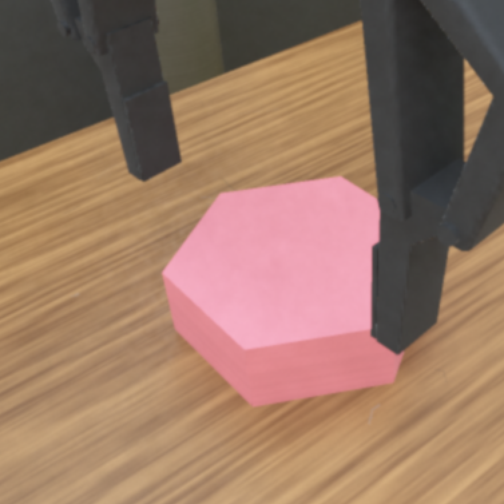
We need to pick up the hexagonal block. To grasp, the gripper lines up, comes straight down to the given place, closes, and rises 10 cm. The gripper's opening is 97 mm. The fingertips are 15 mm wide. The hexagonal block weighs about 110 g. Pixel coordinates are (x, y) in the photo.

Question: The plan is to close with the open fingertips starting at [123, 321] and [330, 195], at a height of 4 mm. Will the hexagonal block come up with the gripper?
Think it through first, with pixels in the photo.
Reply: Way in: clear.
The fingers overlap it by 22 mm from their tips.
They meet a corner or a slope.
That's too steep for friction to hold.
Answer: No.
